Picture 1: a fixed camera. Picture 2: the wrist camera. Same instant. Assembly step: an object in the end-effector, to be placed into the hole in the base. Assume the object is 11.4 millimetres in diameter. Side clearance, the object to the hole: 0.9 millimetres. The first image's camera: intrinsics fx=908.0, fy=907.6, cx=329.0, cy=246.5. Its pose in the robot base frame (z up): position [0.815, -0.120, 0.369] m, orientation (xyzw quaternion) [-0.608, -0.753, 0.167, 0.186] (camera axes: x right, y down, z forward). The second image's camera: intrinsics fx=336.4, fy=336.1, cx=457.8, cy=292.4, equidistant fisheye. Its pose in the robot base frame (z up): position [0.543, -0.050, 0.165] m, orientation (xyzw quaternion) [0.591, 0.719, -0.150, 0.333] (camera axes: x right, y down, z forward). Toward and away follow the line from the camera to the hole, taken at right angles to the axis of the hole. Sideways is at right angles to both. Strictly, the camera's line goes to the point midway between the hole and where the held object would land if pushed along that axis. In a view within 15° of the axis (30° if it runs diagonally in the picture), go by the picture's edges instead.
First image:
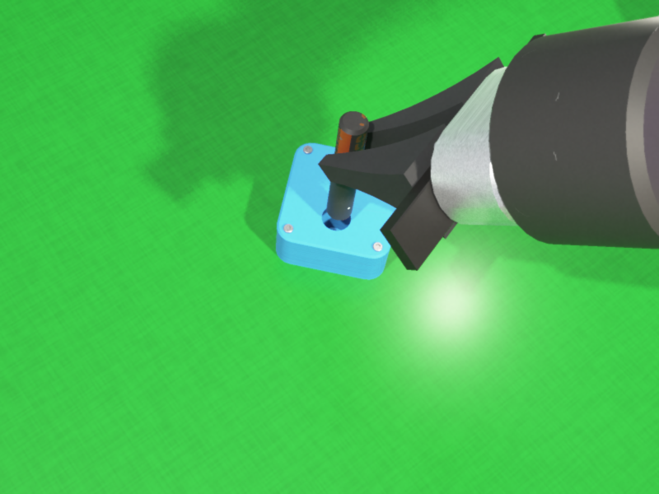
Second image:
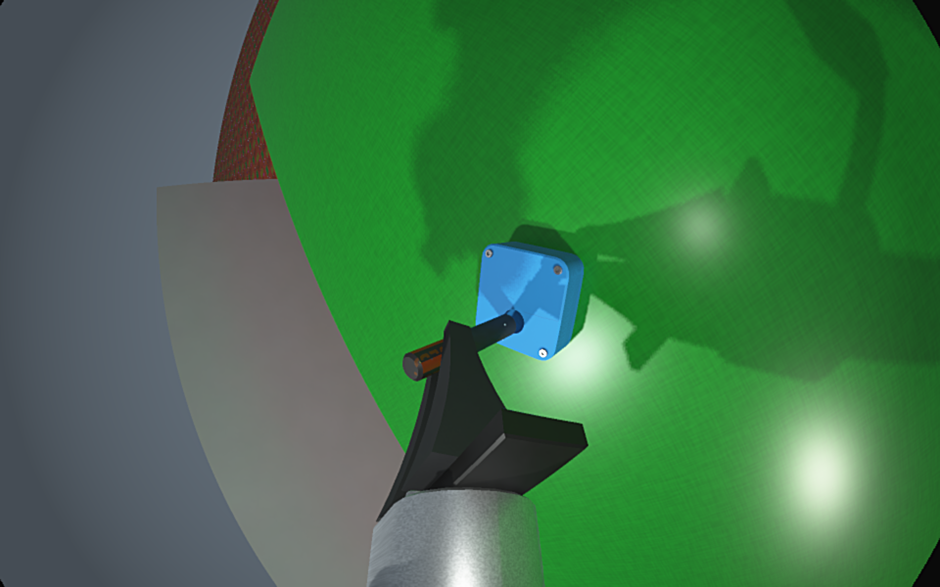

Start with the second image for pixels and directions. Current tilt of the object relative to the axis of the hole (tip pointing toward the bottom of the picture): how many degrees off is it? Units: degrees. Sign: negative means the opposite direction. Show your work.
Tip at (508, 324)
50 mm back along its center line: (439, 355)
If it were straight, that would be at (439, 355)
The difference has a component of 0.2 px toward the bottom of the picture
At about 2.5 px/mm, that's 0.2 / 2.5 = 0.1 mm
Its rear end leans asin(0.1 / 50) = 0° that way
Answer: 0

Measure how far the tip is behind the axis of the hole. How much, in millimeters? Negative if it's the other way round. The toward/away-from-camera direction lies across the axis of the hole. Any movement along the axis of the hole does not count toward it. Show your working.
The second image: tip at (508, 324), hole at (513, 321)
The first image: tip at (339, 210), hole at (336, 218)
Let g be the gap along the axis, d the offset away from the second image's camera, and s the offset downward in the second image
s ≈ 0.1 mm
In the second image it looks 3.1 mm out along the axis: 0.58 g + 0.81 d = 3.1
In the first image it looks 3.4 mm out along the axis: 0.51 g - 0.5 d - 0.69 s = 3.4
Solving: g = 6.2 mm, d = -0.6 mm
Answer: -0.6
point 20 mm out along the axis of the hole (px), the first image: (340, 194)
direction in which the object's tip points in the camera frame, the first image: [-0.08, 0.48, 0.88]
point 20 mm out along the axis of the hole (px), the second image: (491, 331)
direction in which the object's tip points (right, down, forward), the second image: [0.66, -0.18, 0.73]
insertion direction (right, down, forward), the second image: [0.66, -0.18, 0.73]
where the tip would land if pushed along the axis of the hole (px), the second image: (514, 321)
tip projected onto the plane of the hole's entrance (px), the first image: (337, 217)

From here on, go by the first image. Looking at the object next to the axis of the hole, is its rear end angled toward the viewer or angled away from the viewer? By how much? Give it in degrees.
0 degrees
